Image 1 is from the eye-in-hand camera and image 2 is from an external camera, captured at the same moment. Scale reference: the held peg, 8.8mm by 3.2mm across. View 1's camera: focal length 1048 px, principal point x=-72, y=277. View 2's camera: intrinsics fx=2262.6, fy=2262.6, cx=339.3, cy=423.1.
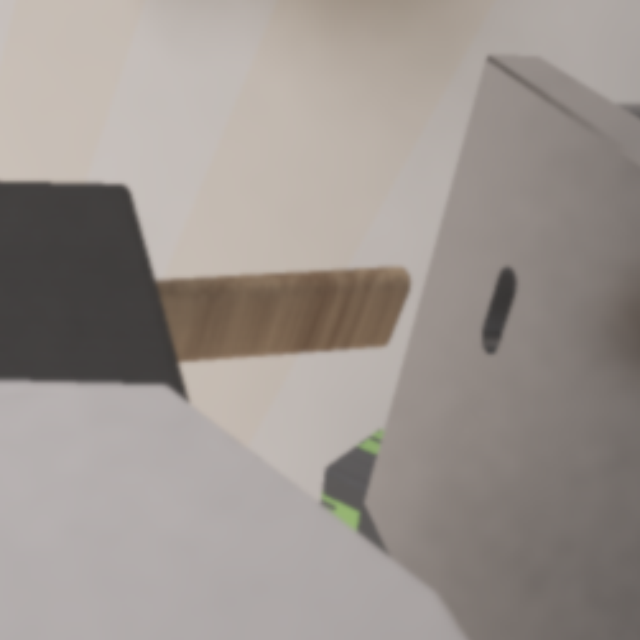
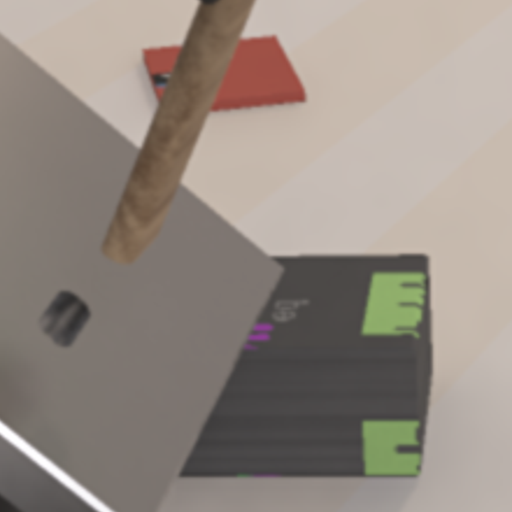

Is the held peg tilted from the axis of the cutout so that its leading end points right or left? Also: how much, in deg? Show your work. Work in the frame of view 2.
Leading end at x=130, y=240
20 mm back along its center line: x=208, y=48
If it were straight, that would be at x=267, y=80
The difference has a component of 65.6 px left
At about 12.07 px/mm, that's 65.6 / 12.07 = 5.4 mm
Its rear end leans asin(5.4 / 20) = 16° that way, so its leading end points right
So: Right, 16°
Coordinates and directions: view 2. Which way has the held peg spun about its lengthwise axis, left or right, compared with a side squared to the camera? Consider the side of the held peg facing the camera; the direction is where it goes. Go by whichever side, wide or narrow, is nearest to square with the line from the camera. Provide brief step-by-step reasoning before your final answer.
Across its leading end, its midline runs from x=114, y=232 to x=146, y=249
Square to the camera, that would run from x=113, y=233 to x=147, y=247
So it's rolled about 11° left
So: Left
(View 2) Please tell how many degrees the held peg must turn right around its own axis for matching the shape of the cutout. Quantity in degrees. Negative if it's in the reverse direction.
5
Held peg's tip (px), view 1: x=390, y=307
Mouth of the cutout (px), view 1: x=498, y=311
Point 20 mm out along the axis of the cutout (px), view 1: x=288, y=303
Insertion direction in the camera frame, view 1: [1.00, 0.03, -0.03]
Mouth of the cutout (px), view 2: x=65, y=318
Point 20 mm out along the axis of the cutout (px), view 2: x=196, y=166
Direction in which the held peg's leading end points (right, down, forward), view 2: [-0.38, 0.76, 0.53]
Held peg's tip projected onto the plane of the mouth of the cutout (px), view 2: x=63, y=317
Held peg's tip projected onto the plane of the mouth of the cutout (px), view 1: x=499, y=311
